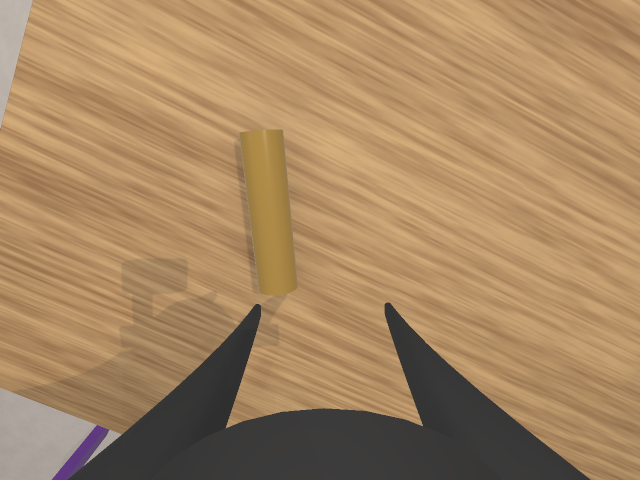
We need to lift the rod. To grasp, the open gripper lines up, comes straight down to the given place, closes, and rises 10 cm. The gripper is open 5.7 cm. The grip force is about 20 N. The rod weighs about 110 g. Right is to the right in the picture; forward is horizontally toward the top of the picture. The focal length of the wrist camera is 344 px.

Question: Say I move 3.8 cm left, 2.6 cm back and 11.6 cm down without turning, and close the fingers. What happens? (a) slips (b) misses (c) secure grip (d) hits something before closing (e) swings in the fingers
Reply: b

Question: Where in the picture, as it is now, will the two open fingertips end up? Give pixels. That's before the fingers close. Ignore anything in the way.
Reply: [239, 276] and [309, 275]

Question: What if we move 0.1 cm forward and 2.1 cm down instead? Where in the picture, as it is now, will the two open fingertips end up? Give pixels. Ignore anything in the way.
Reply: [267, 290] and [377, 289]

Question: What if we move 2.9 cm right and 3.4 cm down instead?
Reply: [323, 282] and [425, 281]

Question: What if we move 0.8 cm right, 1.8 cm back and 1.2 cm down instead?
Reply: [281, 331] and [393, 330]

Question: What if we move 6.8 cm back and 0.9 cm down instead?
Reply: [268, 419] and [375, 418]
